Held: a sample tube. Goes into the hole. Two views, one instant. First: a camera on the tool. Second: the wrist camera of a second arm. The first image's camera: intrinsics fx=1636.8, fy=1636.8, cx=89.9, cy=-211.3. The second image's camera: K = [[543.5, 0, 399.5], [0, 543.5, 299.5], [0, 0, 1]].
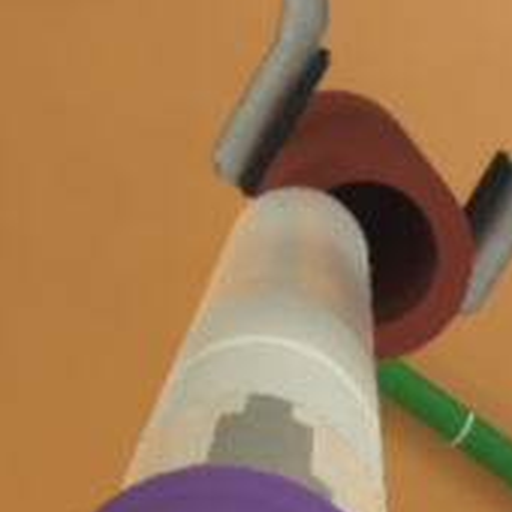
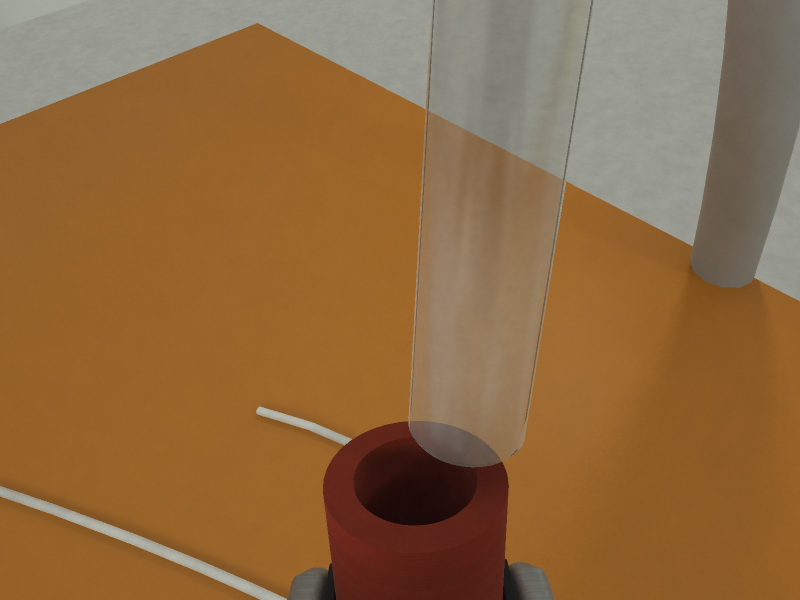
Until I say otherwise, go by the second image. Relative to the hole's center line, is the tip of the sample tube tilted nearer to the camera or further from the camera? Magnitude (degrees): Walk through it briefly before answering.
Tip at [465, 431]
30 mm back along its center line: [490, 195]
If it were straight, that would be at [468, 196]
The difference has a component of 0.9 px further from the camera
At about 2.34 px/mm, that's 0.9 / 2.34 = 0.4 mm
Its tail end leans asin(0.4 / 30) = 1° that way, so its tip points nearer to the camera
So: nearer, 1°

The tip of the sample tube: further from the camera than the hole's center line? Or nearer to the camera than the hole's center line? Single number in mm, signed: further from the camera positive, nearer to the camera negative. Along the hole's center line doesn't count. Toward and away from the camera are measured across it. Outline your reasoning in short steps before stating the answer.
The second image: tip at [465, 431], hole at [415, 476]
The first image: tip at [297, 256], hole at [365, 253]
Let g be the gap along the axis, d the offset away from the second image's camera, and s the offset to the right in the second image
s ≈ 6.3 mm
In the second image it looks 5.2 mm out along the axis: 0.74 g + 0.67 d - 0.04 s = 5.2
In the first image it looks -6.7 mm across the axis (right is positive): -0.81 d - 0.58 s = -6.7
Solving: g = 4.0 mm, d = 3.8 mm
So: 3.8

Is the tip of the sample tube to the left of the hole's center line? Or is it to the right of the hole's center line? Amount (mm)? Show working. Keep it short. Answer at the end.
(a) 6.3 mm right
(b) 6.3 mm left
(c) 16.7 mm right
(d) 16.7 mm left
Tip at [465, 431], hole at [415, 476]
Gap along the axis ≈ 4.0 mm
Pushed straight in, it lands at [465, 457]
Its miss has a component of 50.2 px to the right
Scale that way ≈ 7.95 px/mm
Offset = 50.2 / 7.95 = 6.3 mm
So: a
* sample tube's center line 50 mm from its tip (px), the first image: [276, 377]
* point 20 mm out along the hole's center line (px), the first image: [382, 297]
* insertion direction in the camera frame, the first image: [0.08, 0.07, 0.99]
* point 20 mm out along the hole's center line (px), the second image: [410, 332]
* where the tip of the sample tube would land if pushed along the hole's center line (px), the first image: [295, 248]
